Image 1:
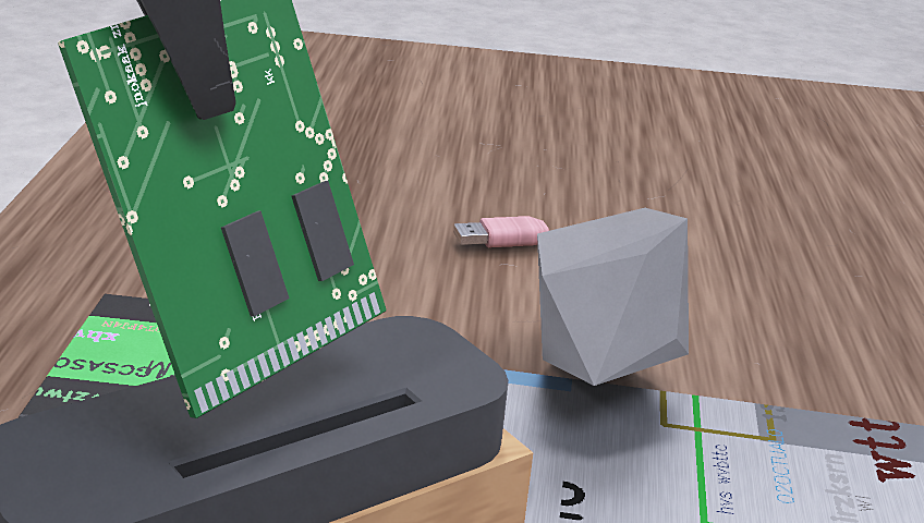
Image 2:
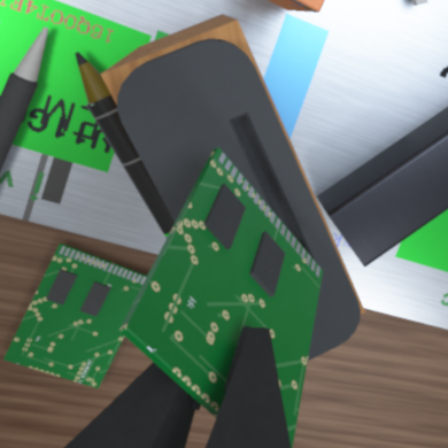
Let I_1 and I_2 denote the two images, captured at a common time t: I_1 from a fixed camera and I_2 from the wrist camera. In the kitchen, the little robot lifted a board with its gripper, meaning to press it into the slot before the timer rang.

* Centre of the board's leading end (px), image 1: [294, 361]
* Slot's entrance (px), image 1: [301, 430]
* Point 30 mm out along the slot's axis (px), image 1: [306, 260]
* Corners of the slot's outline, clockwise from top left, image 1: [173, 463], [405, 390], [416, 400], [183, 475]
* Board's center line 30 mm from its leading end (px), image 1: [234, 178]
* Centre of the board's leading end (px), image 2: [271, 213]
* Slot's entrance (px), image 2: [274, 195]
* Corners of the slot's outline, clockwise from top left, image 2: [232, 121], [245, 115], [313, 262], [301, 268]
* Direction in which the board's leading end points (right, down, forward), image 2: [0.02, -0.53, 0.85]
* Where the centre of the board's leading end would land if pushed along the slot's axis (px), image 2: [266, 199]
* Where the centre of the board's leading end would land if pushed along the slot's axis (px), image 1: [293, 423]
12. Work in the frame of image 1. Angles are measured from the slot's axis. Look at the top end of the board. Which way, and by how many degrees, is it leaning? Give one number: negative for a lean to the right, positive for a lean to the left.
+18.7°
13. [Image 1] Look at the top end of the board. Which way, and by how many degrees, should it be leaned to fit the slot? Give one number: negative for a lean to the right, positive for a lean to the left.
-18.7°
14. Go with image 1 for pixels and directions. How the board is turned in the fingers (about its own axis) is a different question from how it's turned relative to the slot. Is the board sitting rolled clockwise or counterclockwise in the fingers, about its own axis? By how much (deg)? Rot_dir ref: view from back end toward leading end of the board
Counterclockwise, 31.5°
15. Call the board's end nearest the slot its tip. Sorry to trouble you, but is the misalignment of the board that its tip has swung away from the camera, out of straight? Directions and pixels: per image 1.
No
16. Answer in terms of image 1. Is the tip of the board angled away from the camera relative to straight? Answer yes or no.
no
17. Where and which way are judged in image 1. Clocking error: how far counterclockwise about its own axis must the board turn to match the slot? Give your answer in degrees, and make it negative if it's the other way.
-12.8
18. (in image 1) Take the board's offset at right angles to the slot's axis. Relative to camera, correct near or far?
Near
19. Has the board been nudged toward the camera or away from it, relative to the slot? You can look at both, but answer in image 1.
Away from it
